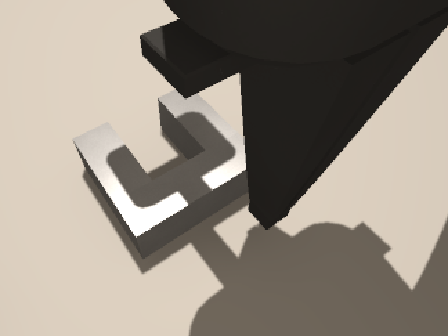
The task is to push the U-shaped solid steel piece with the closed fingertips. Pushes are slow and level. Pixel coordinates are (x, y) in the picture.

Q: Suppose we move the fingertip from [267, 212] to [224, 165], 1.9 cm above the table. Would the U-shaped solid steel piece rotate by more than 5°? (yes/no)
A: yes
